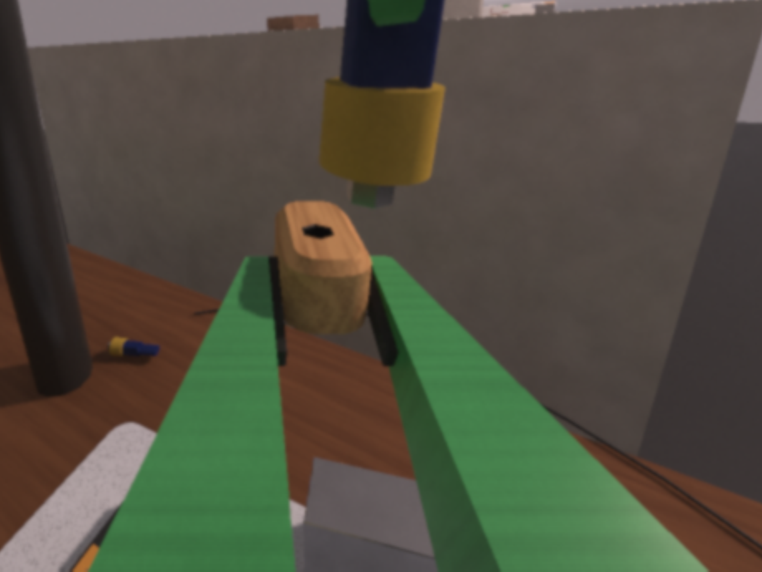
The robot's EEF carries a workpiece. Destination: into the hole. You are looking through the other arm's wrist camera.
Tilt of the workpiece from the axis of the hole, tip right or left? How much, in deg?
left, 1°

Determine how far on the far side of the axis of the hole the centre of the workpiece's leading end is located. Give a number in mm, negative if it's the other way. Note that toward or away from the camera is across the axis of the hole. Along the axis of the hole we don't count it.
-29.0

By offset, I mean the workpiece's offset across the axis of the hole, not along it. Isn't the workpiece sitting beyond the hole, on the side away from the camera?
No
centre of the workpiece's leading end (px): (368, 200)
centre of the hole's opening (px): (317, 231)
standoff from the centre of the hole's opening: 20.0 mm
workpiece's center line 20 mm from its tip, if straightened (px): (383, 56)
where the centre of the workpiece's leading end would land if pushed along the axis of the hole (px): (356, 316)
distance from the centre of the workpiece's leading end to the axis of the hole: 30.1 mm
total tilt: 1°
